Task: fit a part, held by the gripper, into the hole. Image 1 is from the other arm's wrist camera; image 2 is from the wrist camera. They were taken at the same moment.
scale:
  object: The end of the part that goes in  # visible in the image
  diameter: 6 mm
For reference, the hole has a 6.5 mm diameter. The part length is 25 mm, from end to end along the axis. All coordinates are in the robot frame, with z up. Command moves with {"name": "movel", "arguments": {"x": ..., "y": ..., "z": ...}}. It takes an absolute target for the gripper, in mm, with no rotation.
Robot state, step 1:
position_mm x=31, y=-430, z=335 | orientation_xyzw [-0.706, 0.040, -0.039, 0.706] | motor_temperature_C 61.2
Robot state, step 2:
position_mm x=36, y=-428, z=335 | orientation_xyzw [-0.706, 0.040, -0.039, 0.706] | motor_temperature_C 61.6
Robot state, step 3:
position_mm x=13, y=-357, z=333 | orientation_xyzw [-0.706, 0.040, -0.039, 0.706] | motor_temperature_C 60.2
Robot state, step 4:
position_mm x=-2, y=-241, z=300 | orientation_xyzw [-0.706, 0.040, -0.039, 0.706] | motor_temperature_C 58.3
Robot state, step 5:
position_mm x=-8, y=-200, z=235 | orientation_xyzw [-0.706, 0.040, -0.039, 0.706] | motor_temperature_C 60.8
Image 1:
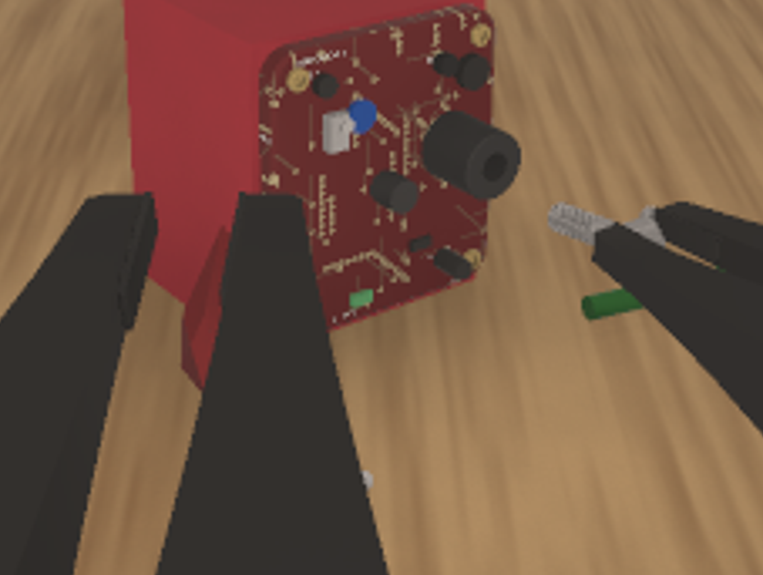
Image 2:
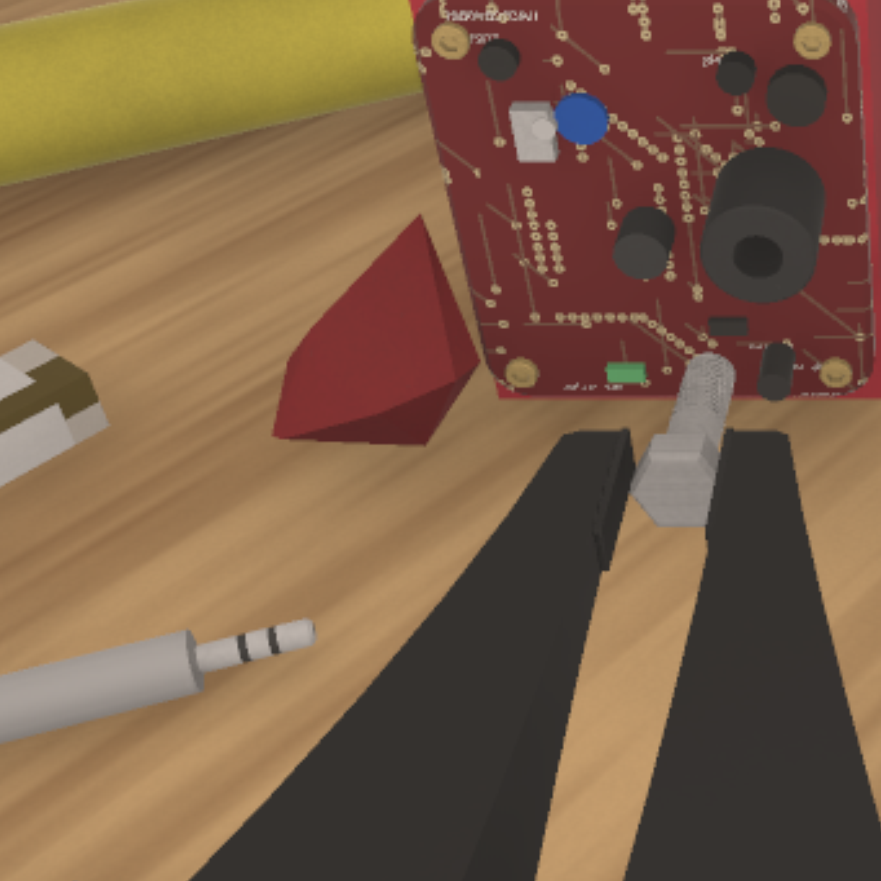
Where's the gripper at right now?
x=-8, y=-200, z=235

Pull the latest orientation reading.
[-0.706, 0.040, -0.039, 0.706]

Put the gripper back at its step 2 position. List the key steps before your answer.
Now at x=-8, y=-200, z=235
Move by x=44, y=-228, z=100
x: -8 + 44 = 36
y: -200 - 228 = -428
z: 235 + 100 = 335
=> {"name": "movel", "arguments": {"x": 36, "y": -428, "z": 335}}
